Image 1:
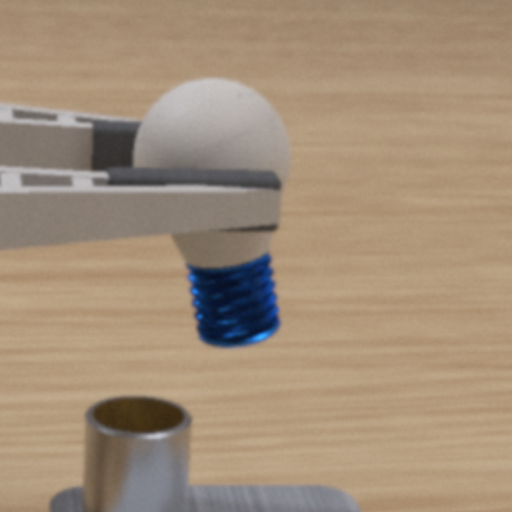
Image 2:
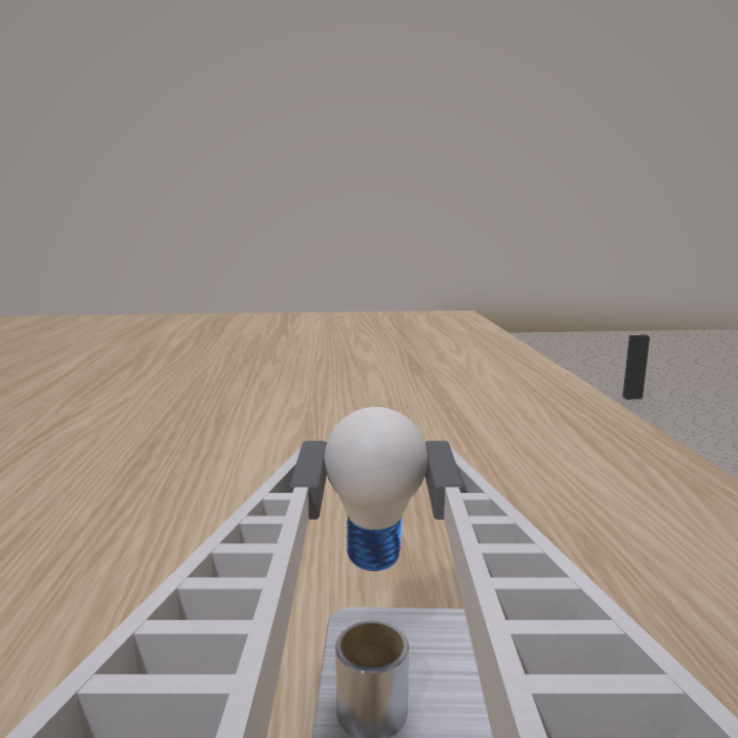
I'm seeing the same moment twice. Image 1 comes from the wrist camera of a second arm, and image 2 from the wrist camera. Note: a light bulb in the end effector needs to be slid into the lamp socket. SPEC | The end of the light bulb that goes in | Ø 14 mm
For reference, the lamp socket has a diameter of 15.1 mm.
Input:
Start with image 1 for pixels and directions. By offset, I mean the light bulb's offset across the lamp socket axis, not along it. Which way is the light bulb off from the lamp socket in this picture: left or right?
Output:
right
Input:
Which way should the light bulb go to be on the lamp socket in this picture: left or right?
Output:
left
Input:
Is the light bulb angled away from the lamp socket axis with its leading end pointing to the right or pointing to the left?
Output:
Right
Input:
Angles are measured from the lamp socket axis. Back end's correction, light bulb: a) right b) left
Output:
a
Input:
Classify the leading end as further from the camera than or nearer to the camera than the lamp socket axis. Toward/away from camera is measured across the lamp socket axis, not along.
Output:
Further
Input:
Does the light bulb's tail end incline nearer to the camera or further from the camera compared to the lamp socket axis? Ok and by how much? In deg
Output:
Nearer, 3°
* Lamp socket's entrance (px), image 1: (138, 414)
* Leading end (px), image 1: (239, 331)
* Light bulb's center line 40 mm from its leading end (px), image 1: (201, 91)
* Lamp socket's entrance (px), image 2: (372, 644)
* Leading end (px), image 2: (373, 552)
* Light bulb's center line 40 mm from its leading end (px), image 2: (376, 419)
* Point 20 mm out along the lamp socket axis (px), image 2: (372, 570)
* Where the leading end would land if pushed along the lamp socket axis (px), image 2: (373, 601)
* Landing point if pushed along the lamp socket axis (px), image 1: (234, 415)
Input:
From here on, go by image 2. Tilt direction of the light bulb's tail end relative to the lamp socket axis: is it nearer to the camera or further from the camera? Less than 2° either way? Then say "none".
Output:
Nearer
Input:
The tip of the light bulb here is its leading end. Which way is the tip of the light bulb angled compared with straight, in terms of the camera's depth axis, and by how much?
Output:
Away from the camera, 12°
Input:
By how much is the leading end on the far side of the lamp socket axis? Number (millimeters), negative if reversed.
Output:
15.8
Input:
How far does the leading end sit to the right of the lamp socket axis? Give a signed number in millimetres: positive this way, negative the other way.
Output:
0.4
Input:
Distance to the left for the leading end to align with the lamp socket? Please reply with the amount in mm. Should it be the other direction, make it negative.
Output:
0.4
